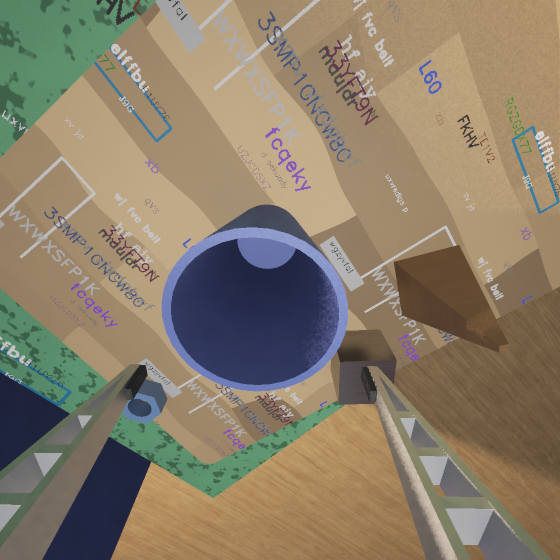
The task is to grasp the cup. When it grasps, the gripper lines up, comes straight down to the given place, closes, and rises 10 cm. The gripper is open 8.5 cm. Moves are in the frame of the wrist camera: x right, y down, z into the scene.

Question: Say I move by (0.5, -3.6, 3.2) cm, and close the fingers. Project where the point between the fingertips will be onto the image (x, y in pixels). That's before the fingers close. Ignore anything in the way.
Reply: (268, 279)

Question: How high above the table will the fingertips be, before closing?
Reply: 7.5 cm

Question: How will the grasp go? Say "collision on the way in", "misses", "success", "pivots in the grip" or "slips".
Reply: success

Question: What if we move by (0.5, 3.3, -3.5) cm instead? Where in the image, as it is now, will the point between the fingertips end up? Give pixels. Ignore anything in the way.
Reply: (263, 521)

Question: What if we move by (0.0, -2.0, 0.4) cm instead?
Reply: (254, 318)
